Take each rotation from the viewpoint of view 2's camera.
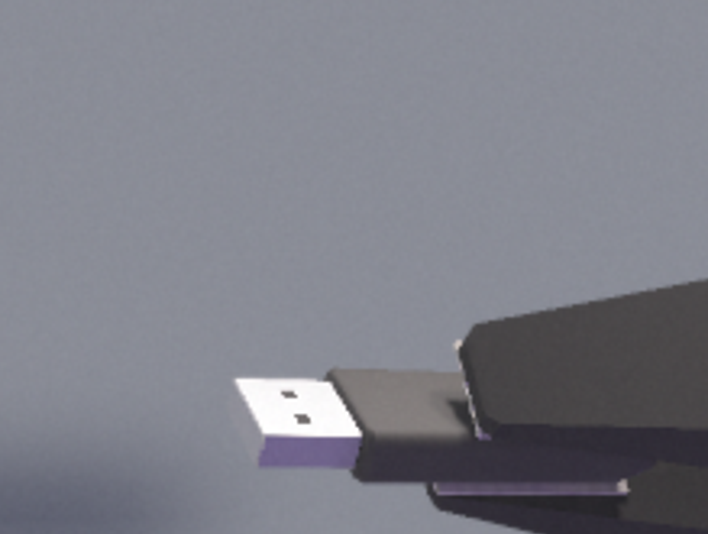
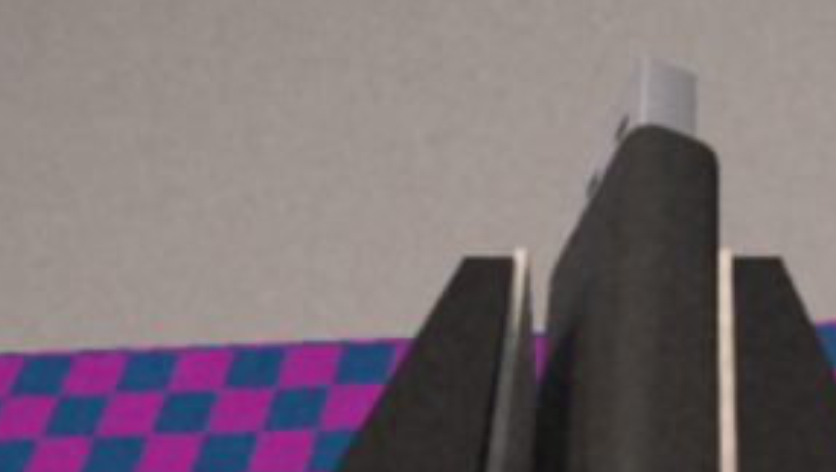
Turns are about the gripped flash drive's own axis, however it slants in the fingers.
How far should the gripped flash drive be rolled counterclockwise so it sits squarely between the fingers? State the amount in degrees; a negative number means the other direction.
25

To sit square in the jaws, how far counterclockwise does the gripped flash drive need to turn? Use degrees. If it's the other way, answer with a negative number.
25

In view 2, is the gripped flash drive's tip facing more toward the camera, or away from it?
away
